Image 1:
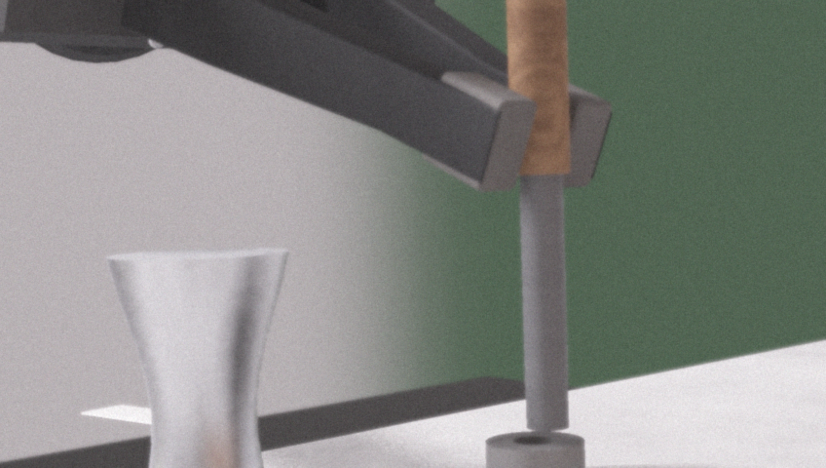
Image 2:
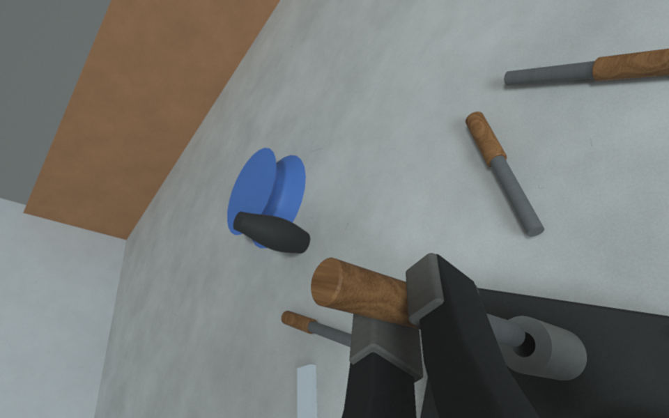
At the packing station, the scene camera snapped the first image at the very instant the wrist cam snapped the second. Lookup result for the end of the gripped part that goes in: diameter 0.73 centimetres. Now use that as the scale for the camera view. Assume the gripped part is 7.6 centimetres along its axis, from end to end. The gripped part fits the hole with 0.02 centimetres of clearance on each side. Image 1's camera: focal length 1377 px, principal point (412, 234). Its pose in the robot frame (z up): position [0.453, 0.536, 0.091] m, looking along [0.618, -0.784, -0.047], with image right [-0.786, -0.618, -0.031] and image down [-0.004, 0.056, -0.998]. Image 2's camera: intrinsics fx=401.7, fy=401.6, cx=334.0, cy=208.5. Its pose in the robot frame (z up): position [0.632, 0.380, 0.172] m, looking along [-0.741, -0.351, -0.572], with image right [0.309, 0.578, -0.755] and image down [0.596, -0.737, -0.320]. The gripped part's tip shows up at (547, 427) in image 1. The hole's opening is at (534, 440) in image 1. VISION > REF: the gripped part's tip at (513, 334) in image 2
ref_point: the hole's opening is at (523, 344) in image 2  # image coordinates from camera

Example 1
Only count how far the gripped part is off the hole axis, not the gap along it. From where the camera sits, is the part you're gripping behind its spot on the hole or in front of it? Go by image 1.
In front
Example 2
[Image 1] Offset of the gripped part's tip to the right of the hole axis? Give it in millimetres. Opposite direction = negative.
2
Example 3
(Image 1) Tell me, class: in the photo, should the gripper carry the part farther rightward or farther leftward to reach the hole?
It should carry it farther leftward.
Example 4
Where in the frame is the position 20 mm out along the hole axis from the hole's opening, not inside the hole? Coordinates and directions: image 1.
(531, 324)
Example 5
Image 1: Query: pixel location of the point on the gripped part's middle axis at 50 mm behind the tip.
(539, 132)
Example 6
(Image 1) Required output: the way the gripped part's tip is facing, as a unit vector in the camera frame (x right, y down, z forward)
[0.03, 1.00, 0.05]
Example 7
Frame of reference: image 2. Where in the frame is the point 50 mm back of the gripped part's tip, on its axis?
(408, 304)
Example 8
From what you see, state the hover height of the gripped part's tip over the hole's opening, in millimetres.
3 mm
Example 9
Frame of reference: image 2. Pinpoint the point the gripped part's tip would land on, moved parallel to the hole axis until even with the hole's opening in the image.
(517, 335)
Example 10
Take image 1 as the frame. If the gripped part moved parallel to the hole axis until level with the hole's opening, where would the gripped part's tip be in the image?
(548, 442)
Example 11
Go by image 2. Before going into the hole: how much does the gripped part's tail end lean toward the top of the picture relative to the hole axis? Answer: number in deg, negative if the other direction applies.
0
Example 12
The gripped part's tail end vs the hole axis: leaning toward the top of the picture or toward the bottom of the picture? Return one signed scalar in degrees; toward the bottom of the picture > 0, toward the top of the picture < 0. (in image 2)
0
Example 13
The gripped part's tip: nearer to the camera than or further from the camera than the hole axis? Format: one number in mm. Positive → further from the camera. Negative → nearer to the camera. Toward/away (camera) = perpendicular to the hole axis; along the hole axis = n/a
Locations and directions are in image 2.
2
